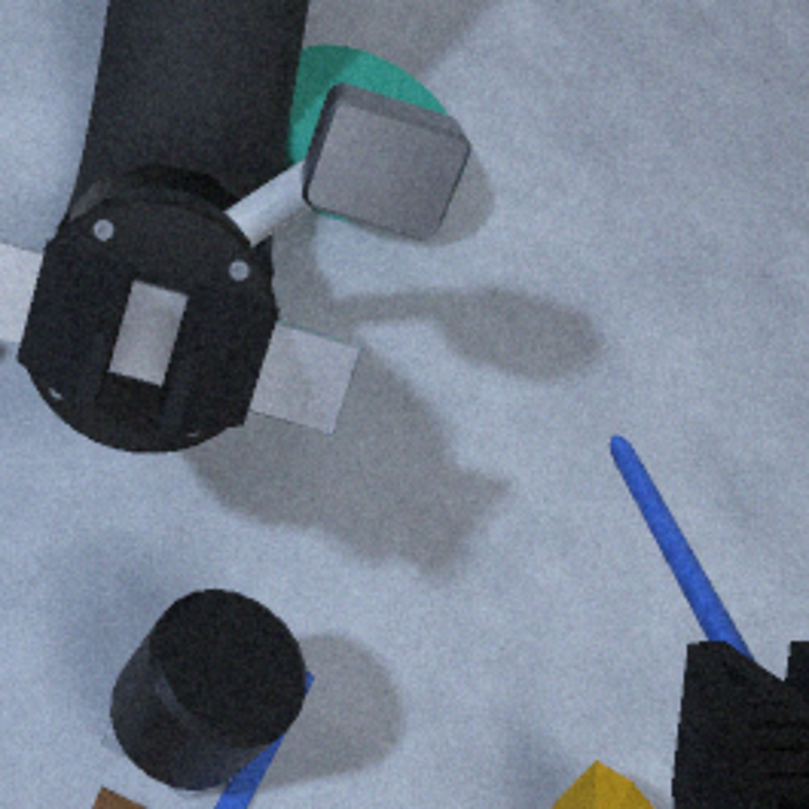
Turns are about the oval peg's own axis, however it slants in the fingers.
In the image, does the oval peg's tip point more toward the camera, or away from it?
away
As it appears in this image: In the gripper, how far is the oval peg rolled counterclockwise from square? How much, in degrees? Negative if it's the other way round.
32.0
